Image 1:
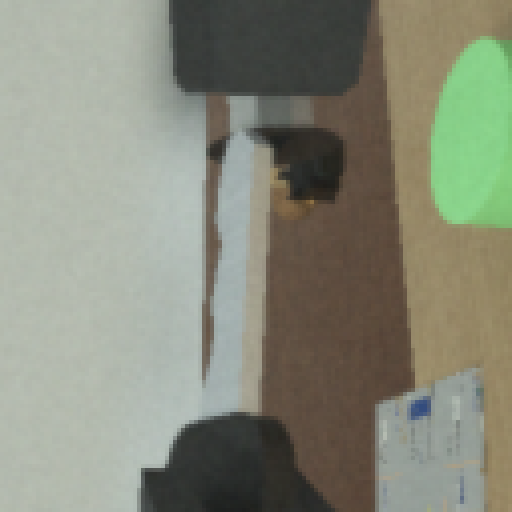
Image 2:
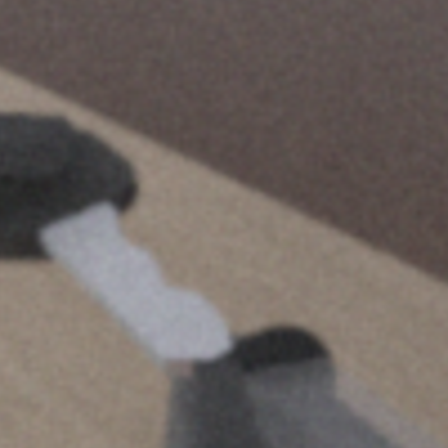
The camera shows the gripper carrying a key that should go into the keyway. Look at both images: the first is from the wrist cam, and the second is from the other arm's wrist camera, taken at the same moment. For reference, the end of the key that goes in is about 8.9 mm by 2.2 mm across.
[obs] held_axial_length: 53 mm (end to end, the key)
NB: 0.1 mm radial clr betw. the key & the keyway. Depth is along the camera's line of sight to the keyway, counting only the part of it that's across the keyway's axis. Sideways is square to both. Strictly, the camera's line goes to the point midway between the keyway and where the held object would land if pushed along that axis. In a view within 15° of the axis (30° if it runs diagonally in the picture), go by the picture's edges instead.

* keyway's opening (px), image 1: x=271, y=147
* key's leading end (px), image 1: x=243, y=136
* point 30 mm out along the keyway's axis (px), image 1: x=289, y=408
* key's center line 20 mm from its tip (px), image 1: x=233, y=310
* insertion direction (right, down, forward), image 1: [-0.02, -0.98, 0.20]
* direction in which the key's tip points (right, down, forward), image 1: [0.12, -0.95, 0.30]
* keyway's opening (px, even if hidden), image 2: x=270, y=398
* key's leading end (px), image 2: x=221, y=362
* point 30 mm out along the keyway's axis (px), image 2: x=146, y=287
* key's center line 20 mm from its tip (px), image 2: x=121, y=267
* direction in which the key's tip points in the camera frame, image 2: [0.47, 0.34, -0.81]
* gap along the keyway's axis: 0.4 mm
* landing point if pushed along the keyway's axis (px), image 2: x=223, y=364
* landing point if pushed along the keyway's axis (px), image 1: x=243, y=132
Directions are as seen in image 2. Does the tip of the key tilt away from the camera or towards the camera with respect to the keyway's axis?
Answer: away
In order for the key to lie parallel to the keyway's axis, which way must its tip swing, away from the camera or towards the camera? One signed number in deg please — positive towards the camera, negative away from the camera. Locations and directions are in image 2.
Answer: 10
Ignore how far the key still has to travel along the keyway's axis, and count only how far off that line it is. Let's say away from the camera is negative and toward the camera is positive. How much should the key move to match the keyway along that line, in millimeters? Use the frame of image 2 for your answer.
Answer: -6.8 mm
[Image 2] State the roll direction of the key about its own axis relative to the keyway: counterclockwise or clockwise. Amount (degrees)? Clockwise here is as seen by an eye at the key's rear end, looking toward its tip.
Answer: 15° clockwise
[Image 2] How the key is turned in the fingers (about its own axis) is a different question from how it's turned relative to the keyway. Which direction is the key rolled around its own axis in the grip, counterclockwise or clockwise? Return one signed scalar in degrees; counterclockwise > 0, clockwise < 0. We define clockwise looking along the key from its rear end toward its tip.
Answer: -15
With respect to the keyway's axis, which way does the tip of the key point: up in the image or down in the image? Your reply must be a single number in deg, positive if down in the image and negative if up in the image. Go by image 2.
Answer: 1
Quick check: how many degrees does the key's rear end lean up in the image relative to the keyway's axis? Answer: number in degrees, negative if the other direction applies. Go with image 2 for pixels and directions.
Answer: 1
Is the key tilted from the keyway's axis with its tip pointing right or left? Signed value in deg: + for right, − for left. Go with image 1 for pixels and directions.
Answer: 6
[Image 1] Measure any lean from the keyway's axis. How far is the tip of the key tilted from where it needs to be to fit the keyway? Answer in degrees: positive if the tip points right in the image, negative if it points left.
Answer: +6°
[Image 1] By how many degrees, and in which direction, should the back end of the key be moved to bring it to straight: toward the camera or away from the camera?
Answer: 8°, away from the camera
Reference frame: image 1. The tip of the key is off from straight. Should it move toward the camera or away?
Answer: toward
